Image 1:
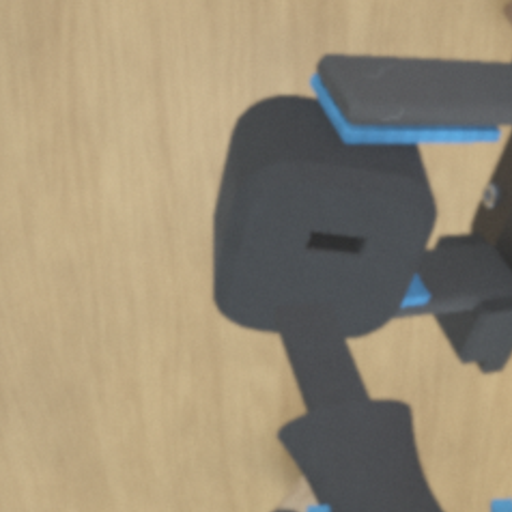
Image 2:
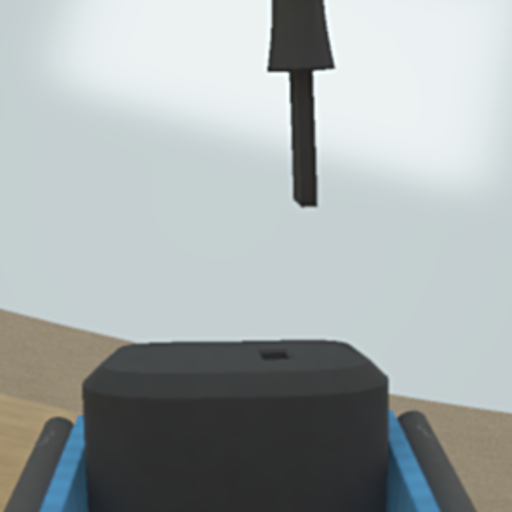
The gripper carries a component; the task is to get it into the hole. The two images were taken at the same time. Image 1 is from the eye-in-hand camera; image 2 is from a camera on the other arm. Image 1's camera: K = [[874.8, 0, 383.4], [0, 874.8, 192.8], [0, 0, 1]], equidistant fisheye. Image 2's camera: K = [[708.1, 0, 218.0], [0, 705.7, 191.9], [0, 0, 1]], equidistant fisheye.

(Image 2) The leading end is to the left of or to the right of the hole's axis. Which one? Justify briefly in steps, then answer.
Leading end at (305, 203), hole at (275, 354)
Gap along the axis ≈ 17.6 mm
Pushed straight in, it lands at (307, 344)
Its miss has a component of 32.1 px to the right
Scale that way ≈ 8.41 px/mm
Offset = 32.1 / 8.41 = 3.8 mm
Final answer: right

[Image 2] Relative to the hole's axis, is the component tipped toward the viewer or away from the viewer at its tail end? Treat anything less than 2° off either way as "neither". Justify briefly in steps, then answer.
If it were straight, the component would be seen about 94° from end-on
It's seen about 81° from end-on
Its tail end leans 94 - 81 = 13° toward the viewer, so its leading end points away from the viewer
Final answer: toward

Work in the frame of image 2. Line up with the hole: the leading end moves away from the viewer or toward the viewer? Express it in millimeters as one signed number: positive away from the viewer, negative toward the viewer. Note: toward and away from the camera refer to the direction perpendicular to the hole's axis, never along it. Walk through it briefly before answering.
Image 2: leading end at (305, 203), hole at (275, 354)
Image 1: leading end at (301, 309), hole at (336, 244)
Let g be the gap along the axis, d the offset away from image 2's camera, and s the offset to the right in image 2
s ≈ 3.8 mm
In image 2 it looks 18.5 mm out along the axis: 0.99 g + 0.15 d = 18.5
In image 1 it looks -5.2 mm across the axis (right is positive): -0.9 d + 0.44 s = -5.2
Solving: g = 17.5 mm, d = 7.6 mm
Final answer: -7.6
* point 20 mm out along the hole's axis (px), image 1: (354, 354)
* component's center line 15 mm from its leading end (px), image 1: (341, 412)
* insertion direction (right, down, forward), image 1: [-0.15, -0.62, 0.77]
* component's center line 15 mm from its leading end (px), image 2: (301, 82)
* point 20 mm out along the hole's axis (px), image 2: (272, 179)
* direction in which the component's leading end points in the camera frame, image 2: [0.04, 0.99, 0.13]
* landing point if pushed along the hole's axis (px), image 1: (291, 213)
